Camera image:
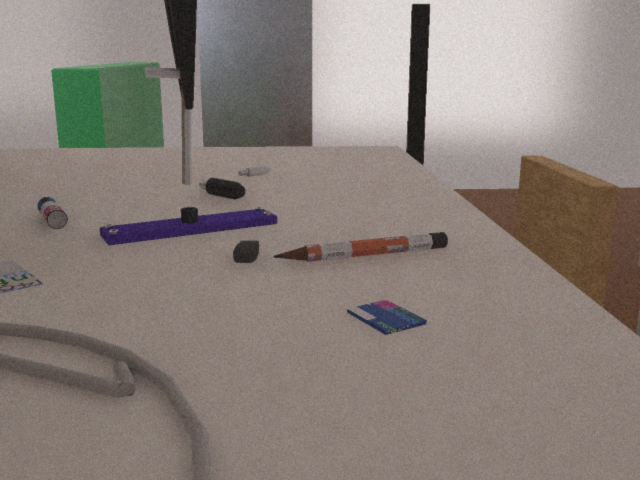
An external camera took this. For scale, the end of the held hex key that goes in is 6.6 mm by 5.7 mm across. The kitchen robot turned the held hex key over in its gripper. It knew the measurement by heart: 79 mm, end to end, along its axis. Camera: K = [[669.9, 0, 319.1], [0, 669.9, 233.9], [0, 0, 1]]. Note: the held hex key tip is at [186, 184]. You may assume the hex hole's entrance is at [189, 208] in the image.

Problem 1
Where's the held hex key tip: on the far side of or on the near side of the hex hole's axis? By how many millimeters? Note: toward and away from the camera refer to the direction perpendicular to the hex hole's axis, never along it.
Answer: Can't tell exactly from this view: somewhere between 3 mm to the near side and 10 mm to the far side. I'd look again from closer, or from another side.
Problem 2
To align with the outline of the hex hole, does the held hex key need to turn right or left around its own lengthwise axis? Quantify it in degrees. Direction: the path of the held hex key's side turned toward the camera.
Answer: Can't tell exactly from this view: probably between 22° left and 27° right. I'd look again from closer, or from another side.
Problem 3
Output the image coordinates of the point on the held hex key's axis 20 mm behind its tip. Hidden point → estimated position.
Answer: [186, 155]
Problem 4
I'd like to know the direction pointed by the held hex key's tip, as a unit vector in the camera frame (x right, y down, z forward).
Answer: [-0.04, 0.97, 0.25]
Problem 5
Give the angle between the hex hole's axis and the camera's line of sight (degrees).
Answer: 77
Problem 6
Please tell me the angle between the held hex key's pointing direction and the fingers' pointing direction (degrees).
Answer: 4
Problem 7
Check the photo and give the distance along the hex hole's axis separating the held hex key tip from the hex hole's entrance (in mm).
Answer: 17
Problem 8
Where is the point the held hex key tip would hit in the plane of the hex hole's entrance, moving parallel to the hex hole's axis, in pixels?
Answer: [188, 208]
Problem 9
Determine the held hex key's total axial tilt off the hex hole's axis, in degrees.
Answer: 3
